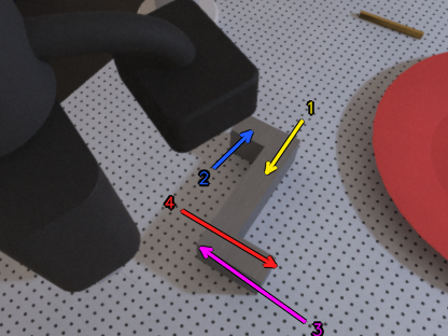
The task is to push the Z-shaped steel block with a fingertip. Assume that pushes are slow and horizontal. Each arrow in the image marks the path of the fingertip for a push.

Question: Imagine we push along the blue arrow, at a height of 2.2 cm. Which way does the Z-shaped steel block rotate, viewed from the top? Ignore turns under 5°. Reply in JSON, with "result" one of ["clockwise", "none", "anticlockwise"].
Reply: {"result": "clockwise"}
